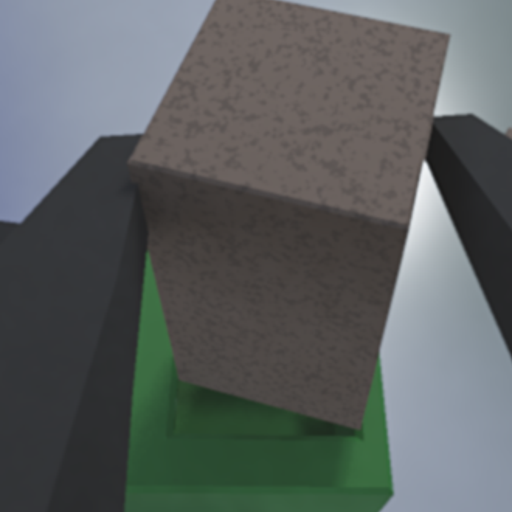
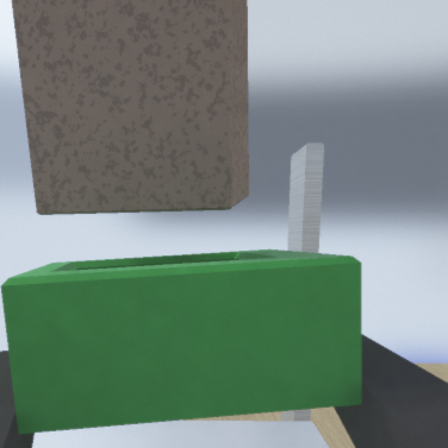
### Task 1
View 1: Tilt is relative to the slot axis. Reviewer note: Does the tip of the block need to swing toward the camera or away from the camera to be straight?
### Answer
The tip needs to swing 2° toward the camera.
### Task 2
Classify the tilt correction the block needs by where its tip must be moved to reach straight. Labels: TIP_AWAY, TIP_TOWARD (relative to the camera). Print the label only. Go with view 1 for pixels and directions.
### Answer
TIP_TOWARD
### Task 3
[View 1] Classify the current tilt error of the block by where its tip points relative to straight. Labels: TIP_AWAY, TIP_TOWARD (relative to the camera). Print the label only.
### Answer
TIP_AWAY
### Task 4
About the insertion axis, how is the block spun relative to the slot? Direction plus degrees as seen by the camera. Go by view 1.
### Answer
CW 17°
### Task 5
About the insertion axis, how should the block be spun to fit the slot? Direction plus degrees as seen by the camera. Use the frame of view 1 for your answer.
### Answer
CCW 17°
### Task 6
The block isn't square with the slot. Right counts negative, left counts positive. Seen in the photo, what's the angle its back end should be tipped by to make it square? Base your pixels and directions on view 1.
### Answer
-7°
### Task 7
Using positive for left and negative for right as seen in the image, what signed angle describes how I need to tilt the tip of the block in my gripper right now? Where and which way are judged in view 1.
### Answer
7°
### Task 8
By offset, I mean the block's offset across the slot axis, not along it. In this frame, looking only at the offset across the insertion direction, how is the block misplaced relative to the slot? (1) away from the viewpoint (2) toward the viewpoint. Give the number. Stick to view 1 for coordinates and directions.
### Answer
1
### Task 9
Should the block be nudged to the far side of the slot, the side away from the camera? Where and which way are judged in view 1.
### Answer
No
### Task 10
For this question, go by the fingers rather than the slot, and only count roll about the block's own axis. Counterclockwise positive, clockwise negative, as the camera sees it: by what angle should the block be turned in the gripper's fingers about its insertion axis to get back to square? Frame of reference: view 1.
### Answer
21°
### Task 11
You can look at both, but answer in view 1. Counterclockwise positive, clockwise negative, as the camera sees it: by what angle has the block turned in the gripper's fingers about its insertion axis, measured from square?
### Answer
-21°
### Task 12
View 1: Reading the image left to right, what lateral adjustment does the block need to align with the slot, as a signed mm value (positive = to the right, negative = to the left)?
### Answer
-4.0 mm
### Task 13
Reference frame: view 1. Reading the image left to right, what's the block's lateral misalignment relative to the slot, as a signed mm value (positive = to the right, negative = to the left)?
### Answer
+4.0 mm
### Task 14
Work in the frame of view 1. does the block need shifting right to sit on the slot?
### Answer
no
